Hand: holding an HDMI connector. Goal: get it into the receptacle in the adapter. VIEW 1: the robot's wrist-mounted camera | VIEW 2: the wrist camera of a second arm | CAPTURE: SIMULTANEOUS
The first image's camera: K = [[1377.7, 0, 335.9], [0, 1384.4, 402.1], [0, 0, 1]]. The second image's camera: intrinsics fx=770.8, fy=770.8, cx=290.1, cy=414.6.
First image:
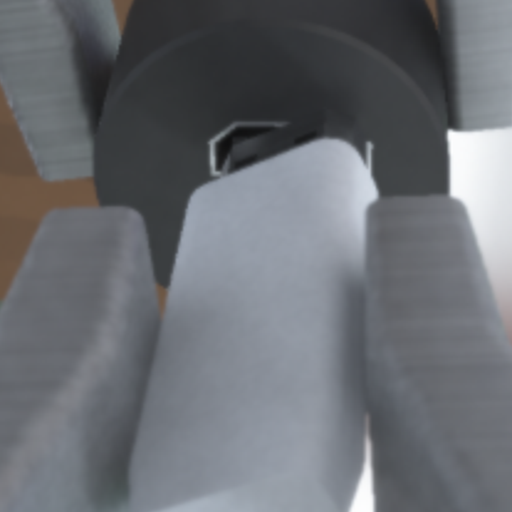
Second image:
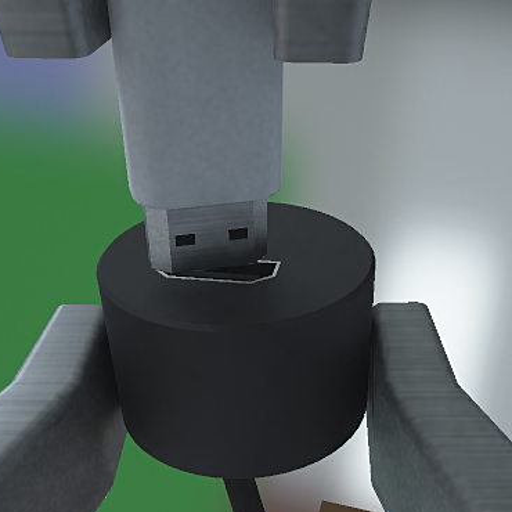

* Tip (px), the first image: [289, 145]
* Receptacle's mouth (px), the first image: [290, 149]
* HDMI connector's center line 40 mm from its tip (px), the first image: [250, 435]
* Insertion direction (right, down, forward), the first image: [0.01, -0.68, 0.73]
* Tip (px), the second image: [209, 261]
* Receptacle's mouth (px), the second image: [214, 269]
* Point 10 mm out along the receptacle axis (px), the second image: [208, 190]
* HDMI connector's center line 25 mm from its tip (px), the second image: [197, 35]
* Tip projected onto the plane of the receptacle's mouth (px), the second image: [210, 275]
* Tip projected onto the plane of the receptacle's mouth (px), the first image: [290, 134]
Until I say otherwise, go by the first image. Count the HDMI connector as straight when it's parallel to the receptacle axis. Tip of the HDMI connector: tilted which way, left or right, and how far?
2° to the right
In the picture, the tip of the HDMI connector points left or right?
right
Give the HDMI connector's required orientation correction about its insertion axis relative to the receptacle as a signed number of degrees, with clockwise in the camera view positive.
26°
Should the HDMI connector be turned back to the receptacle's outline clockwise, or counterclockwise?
clockwise
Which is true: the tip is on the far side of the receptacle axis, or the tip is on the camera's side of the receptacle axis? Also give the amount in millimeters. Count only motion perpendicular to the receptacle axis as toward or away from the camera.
Camera's side, 2 mm
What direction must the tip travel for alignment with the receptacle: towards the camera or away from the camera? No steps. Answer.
Away
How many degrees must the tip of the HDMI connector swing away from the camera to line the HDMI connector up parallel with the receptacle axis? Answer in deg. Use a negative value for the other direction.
-1
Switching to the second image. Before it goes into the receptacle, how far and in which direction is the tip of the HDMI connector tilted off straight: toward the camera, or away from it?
2° away from the camera
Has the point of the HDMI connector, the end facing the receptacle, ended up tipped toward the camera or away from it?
Away from it
